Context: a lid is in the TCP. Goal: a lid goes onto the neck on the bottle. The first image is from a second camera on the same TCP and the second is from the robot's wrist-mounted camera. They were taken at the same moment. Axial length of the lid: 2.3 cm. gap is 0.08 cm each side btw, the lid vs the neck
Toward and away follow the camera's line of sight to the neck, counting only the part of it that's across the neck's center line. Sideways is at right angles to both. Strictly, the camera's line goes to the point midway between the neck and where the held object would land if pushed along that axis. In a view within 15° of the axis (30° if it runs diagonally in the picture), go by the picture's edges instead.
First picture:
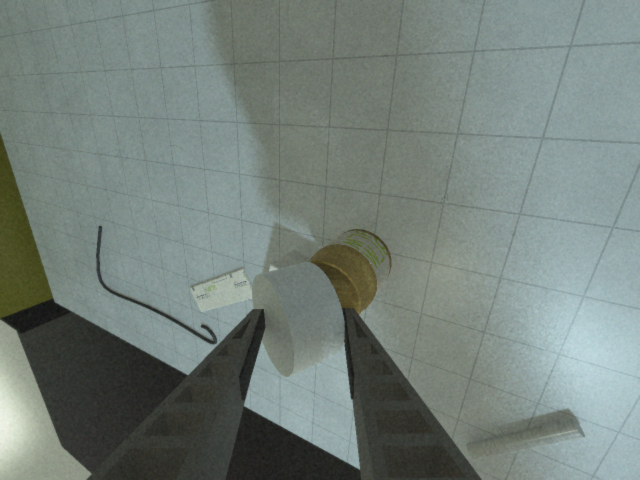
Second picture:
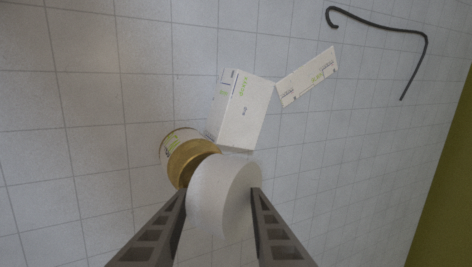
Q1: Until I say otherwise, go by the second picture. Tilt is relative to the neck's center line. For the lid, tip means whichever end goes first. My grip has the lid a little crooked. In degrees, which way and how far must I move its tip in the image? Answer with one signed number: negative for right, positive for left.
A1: -27°
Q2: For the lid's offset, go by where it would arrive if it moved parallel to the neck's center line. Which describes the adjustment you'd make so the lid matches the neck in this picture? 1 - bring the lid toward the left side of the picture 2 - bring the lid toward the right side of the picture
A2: 2
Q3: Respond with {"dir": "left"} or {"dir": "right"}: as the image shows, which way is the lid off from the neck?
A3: {"dir": "left"}
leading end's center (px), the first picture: (317, 307)
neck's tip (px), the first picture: (324, 297)
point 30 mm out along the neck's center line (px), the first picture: (291, 331)
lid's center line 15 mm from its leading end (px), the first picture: (287, 318)
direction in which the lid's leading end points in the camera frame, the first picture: [0.85, -0.19, 0.49]
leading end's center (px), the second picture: (210, 189)
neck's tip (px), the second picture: (206, 179)
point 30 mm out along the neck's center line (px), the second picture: (227, 205)
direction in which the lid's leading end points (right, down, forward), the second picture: [-0.85, -0.15, 0.51]
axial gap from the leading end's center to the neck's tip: 11.1 mm
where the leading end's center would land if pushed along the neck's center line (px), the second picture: (204, 181)
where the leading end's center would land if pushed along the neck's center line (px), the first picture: (327, 296)
